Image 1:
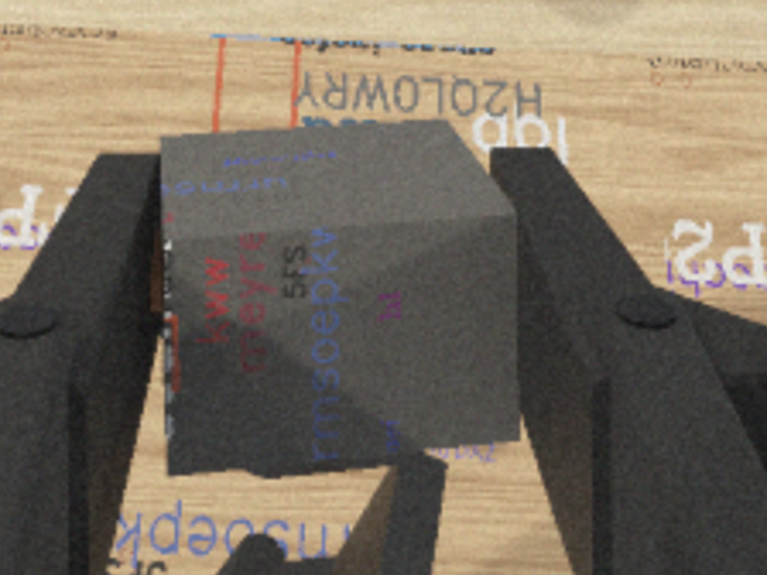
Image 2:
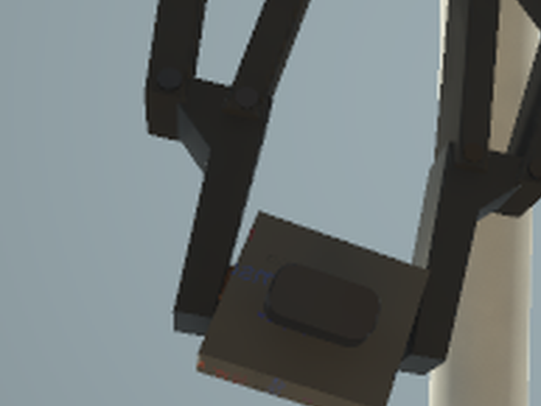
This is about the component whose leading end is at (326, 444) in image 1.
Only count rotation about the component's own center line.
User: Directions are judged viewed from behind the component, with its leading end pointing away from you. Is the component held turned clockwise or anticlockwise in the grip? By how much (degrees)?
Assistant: 8° anticlockwise

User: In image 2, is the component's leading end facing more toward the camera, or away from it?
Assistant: Toward

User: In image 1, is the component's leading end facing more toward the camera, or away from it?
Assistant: Away
